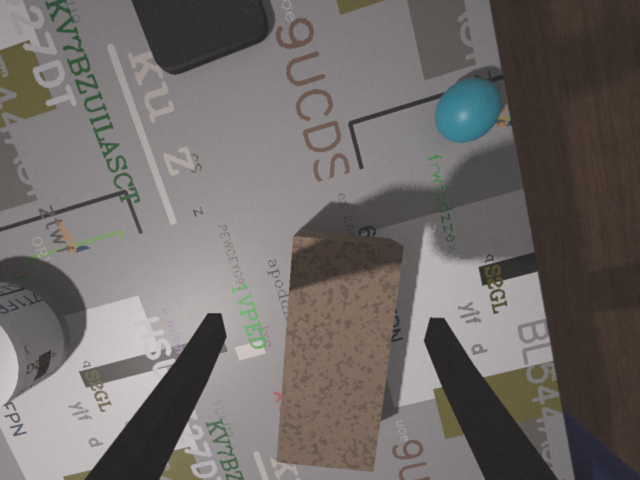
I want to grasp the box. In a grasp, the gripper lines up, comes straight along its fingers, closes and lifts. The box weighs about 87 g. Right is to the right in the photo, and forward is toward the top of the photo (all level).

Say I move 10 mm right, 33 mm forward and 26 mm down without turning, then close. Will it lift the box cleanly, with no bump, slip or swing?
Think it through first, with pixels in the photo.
Open fingertips: (254, 252) and (429, 255)
Their height above the table: 34 mm
Way in: clear.
The fingers overlap it by 3 mm from their tips.
Width at the pads: 65 mm
Once gripped, the pads press on it about 5° from head-on.
Weight: about 87 g
Center of mass: (334, 346)
The pads can hold that.
Answer: Yes

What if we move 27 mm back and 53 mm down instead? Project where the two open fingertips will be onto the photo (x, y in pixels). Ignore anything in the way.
(253, 326) and (397, 329)
